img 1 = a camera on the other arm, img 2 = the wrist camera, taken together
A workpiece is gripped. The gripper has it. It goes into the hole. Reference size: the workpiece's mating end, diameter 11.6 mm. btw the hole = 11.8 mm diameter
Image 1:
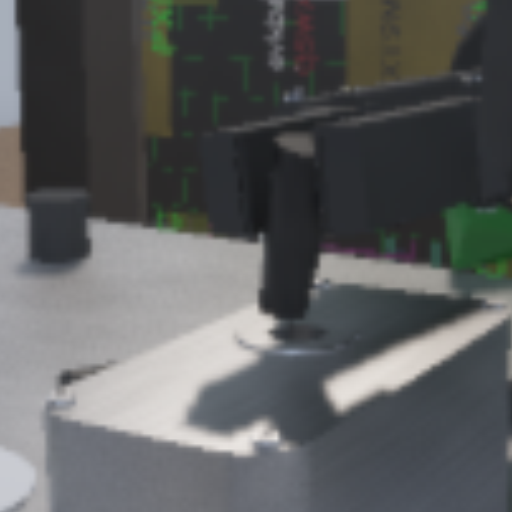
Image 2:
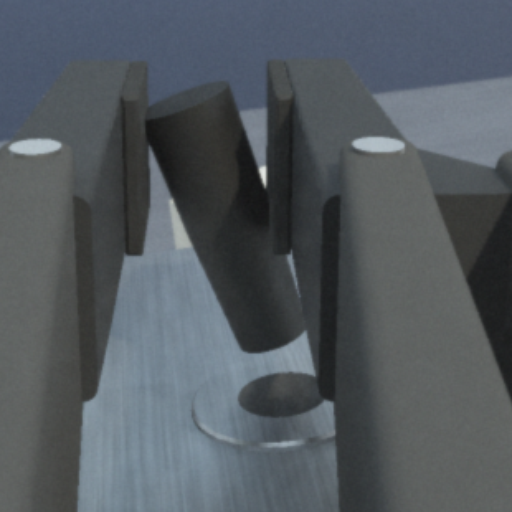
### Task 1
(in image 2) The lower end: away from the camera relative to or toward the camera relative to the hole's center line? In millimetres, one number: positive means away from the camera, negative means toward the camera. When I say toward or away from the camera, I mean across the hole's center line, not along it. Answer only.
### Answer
+5.2

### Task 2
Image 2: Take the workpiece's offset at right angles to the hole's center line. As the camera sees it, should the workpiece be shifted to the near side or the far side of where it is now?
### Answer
the near side

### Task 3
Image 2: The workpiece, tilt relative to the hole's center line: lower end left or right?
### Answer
right

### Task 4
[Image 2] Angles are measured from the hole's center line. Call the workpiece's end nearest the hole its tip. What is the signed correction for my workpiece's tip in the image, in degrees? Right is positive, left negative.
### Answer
-13°

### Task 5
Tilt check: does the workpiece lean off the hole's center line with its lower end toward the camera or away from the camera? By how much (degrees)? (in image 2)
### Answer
toward, 2°

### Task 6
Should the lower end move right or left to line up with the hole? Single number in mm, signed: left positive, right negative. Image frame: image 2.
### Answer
-0.3
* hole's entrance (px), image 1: [297, 333]
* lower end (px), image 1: [282, 309]
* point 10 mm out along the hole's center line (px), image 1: [296, 284]
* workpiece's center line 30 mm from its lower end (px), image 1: [306, 164]
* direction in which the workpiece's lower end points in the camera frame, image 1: [-0.13, 0.96, 0.26]
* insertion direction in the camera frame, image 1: [0.03, 0.99, 0.10]
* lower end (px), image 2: [273, 334]
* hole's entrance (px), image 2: [282, 393]
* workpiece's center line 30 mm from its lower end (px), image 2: [194, 128]
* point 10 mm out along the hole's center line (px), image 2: [274, 323]
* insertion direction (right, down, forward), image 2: [0.14, 0.95, 0.27]
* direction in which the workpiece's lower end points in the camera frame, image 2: [0.35, 0.91, 0.22]
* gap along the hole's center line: 6.0 mm
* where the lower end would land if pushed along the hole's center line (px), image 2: [278, 375]
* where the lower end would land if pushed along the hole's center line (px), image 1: [283, 339]

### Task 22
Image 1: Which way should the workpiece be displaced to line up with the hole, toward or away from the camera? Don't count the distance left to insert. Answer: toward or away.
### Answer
away

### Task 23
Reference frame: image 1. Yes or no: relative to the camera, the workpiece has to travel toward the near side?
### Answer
No
